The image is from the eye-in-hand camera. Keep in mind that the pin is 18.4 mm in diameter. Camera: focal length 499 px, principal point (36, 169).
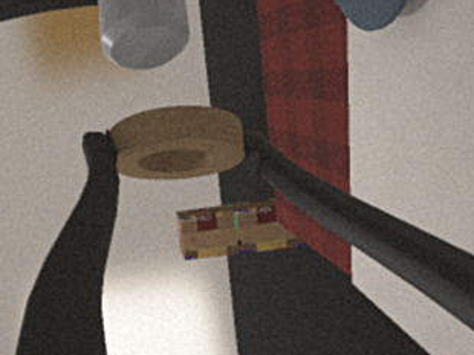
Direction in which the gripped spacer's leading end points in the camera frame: [0.01, -0.95, 0.30]
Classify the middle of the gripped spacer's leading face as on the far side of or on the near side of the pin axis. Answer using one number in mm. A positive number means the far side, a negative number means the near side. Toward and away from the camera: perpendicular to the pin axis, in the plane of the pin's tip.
34.1
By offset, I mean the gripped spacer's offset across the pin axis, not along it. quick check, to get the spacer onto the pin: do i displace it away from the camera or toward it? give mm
toward the camera, 34.1 mm
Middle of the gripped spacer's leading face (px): (172, 131)
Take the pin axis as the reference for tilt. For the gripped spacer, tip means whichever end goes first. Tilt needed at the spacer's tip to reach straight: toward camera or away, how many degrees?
Away, 7°
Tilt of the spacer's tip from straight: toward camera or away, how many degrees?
Toward, 7°
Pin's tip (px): (145, 49)
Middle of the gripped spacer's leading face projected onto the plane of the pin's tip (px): (172, 124)
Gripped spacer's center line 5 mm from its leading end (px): (174, 149)
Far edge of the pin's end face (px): (148, 69)
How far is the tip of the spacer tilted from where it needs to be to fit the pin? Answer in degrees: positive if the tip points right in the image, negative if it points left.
+2°
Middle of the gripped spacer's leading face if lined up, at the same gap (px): (146, 57)
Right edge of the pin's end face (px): (181, 43)
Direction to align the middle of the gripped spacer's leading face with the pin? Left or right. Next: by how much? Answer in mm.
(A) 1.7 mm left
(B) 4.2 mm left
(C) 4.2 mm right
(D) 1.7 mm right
B
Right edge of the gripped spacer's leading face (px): (240, 126)
